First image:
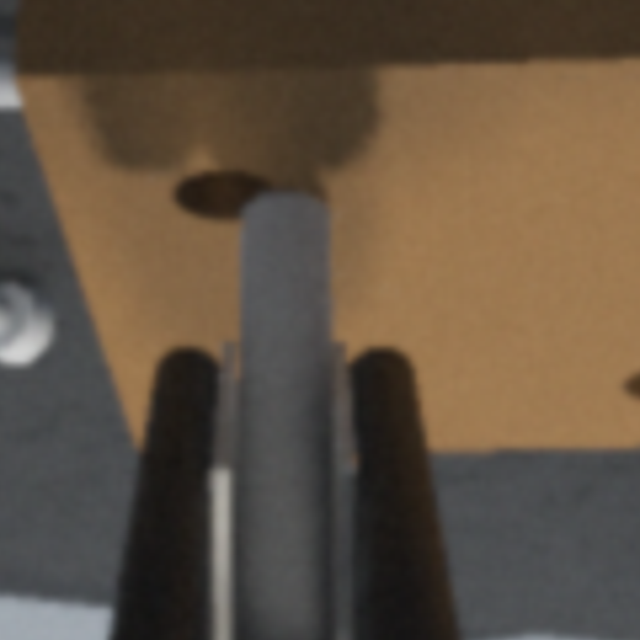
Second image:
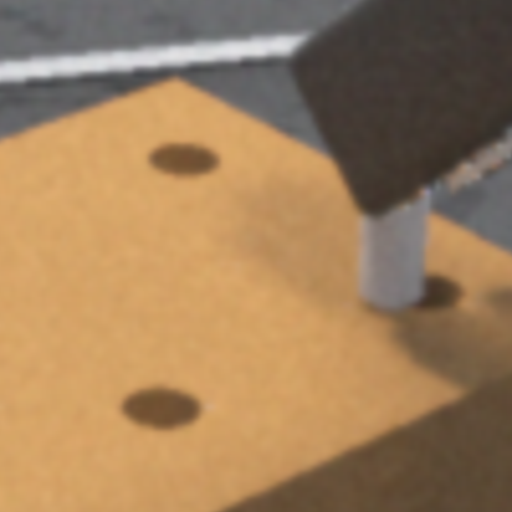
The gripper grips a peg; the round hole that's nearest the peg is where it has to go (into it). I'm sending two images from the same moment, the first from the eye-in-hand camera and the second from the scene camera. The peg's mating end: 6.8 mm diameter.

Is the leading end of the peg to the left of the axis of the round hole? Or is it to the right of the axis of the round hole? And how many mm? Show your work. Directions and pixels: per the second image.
Tip at (389, 299), round hole at (427, 291)
Gap along the axis ≈ 0.2 mm
Pushed straight in, it lands at (388, 300)
Its miss has a component of 37.6 px to the left
Scale that way ≈ 9.61 px/mm
Offset = 37.6 / 9.61 = 3.9 mm
So: left, 3.9 mm
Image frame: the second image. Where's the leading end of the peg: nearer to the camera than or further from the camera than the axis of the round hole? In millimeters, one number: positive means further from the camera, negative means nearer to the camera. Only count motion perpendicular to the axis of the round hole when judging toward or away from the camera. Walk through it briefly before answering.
The second image: tip at (389, 299), round hole at (427, 291)
The first image: tip at (286, 203), round hole at (224, 196)
Let g be the gap along the axis, d the offset away from the second image's camera, and s the offset to the right in the second image
s ≈ -3.9 mm
In the second image it looks -1.2 mm out along the axis: 0.87 g + 0.49 d = -1.2
In the first image it looks 4.7 mm across the axis (right is positive): -0.67 d - 0.74 s = 4.7
Solving: g = 0.1 mm, d = -2.7 mm
So: -2.7
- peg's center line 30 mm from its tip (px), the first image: (284, 587)
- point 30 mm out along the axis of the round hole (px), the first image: (217, 581)
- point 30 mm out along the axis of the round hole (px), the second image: (448, 34)
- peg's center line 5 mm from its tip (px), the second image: (392, 257)
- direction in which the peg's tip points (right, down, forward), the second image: [-0.14, 0.85, 0.50]
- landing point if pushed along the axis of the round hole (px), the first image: (286, 201)
